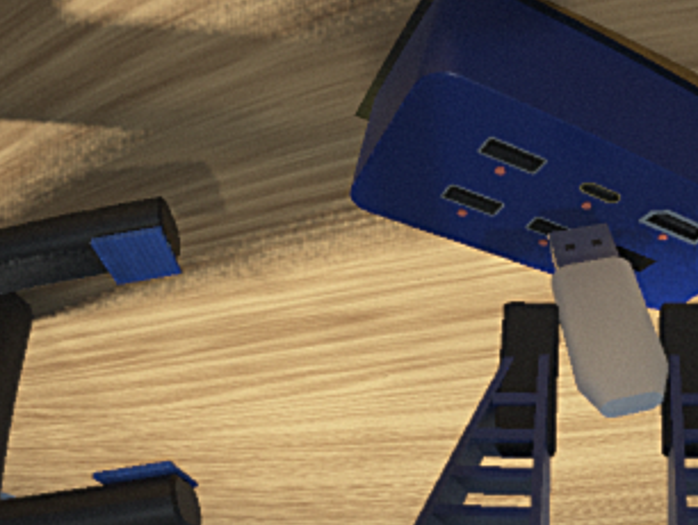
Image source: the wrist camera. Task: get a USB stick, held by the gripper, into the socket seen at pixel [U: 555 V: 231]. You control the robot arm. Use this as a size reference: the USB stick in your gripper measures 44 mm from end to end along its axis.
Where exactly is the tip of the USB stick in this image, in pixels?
(578, 235)
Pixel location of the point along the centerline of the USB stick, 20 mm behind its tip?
(599, 303)
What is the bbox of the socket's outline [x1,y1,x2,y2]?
[526, 217, 584, 244]
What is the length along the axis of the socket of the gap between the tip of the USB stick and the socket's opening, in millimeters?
10.9 mm
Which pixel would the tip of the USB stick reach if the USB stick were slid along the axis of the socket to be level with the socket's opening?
(579, 192)
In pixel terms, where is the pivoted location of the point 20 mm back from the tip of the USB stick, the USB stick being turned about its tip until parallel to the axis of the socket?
(575, 324)
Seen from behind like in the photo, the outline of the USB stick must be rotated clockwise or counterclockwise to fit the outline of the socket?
clockwise
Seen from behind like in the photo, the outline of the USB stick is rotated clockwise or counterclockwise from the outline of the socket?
counterclockwise
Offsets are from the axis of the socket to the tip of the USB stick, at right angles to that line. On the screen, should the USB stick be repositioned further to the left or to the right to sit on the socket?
It should be repositioned further to the left.
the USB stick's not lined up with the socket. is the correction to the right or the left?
to the left
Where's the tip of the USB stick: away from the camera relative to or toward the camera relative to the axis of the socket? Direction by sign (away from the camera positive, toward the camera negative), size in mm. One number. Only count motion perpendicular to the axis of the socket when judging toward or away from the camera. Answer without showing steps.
-15.0
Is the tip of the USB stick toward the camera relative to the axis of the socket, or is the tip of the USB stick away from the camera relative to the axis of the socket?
Toward
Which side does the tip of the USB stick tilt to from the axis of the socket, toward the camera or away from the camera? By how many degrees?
Away, 19°
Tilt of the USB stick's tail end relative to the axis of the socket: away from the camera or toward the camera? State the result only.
Toward
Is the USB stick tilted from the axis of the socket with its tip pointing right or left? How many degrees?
Left, 12°
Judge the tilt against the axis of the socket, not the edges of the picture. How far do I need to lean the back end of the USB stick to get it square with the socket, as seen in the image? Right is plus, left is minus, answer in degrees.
-12°
